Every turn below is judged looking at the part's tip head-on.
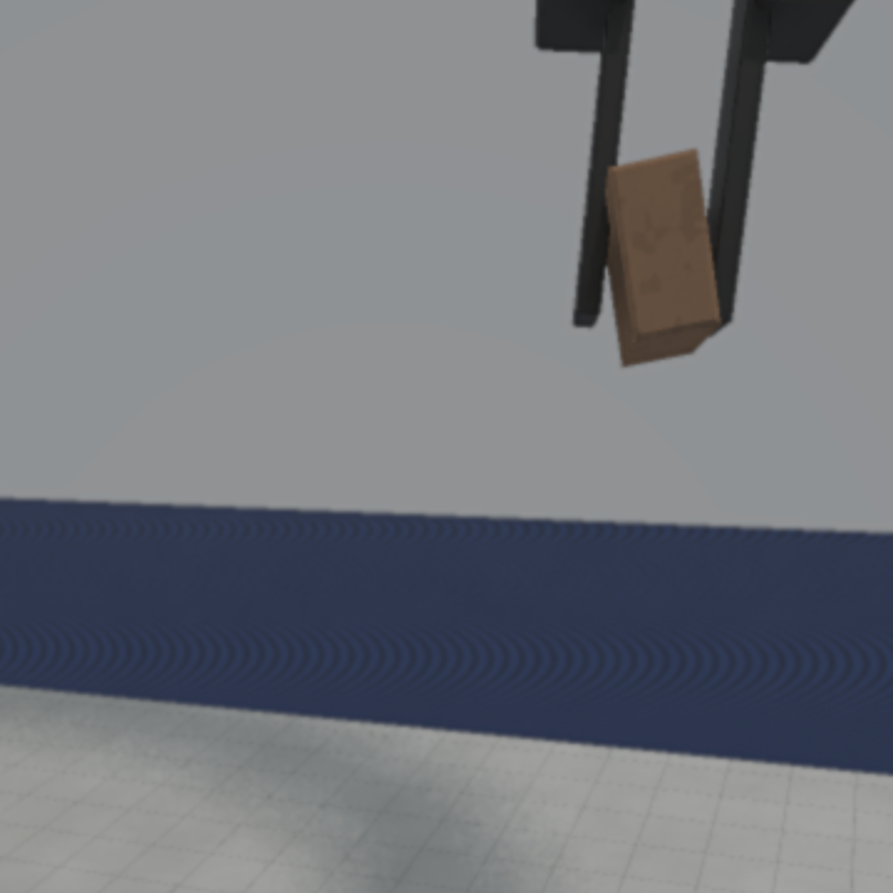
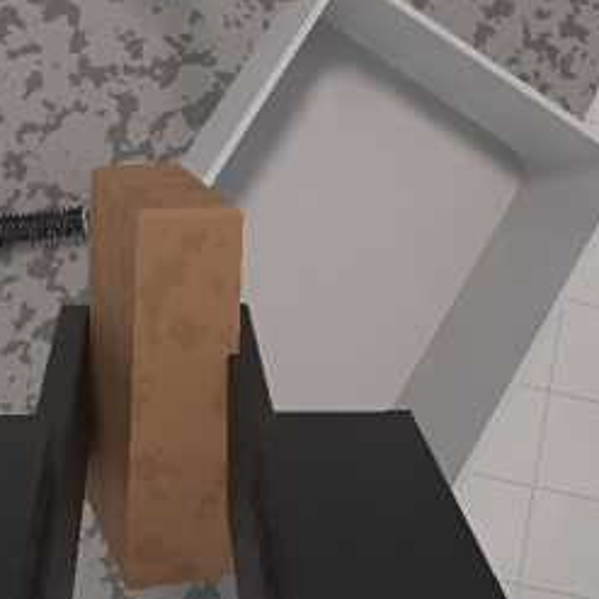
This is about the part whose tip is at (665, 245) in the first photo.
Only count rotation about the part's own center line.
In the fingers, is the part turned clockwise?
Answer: no
